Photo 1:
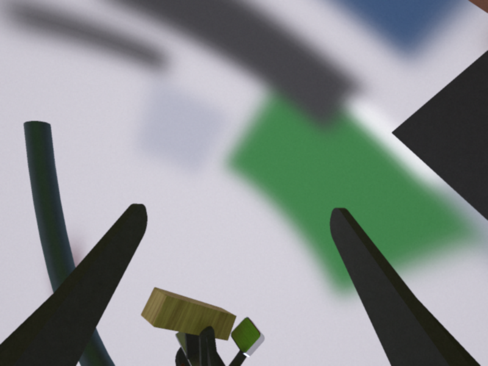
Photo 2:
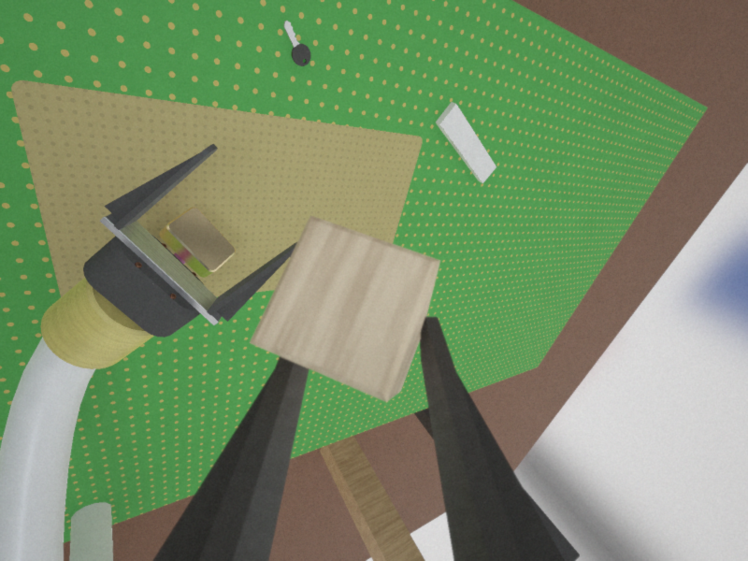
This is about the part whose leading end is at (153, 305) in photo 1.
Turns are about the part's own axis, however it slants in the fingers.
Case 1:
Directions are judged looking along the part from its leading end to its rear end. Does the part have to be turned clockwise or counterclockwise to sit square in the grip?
clockwise
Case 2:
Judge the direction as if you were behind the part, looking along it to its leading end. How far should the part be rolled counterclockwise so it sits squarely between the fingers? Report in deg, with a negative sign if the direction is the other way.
+21
